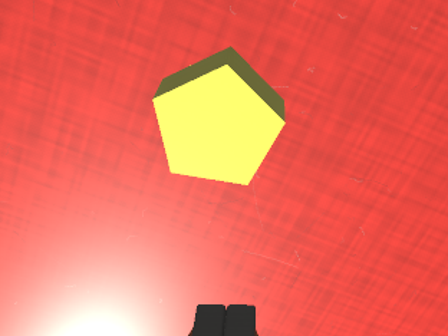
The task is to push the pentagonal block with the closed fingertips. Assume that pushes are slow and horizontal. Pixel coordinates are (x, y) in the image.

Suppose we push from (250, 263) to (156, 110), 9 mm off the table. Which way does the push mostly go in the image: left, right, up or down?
up

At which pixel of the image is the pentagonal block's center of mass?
(219, 118)

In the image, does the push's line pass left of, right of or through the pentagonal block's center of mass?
Left of it

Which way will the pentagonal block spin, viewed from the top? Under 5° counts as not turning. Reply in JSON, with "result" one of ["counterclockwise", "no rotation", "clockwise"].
{"result": "clockwise"}
